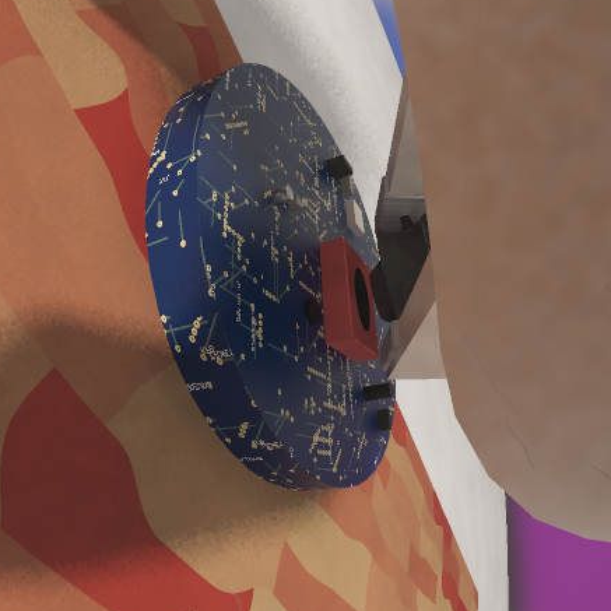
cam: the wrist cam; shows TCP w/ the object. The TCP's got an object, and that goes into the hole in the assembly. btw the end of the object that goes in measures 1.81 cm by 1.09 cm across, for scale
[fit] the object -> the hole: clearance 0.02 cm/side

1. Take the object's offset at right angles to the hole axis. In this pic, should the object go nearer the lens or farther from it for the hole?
Nearer
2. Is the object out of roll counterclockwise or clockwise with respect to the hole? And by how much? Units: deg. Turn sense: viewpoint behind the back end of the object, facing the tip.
counterclockwise, 24°
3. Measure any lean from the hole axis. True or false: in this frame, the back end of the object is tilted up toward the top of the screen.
True
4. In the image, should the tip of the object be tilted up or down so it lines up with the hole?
up
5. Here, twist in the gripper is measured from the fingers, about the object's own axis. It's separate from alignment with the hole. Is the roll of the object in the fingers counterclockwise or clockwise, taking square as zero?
counterclockwise
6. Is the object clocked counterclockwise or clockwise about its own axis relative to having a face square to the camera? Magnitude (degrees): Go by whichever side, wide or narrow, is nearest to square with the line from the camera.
clockwise, 1°
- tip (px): [377, 296]
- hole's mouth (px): [362, 298]
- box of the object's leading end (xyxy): [369, 272, 384, 320]
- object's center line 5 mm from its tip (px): [394, 291]
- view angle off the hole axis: 73°
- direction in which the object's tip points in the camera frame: [-0.90, 0.27, 0.35]
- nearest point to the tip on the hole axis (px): [374, 295]
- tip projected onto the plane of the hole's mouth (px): [364, 299]
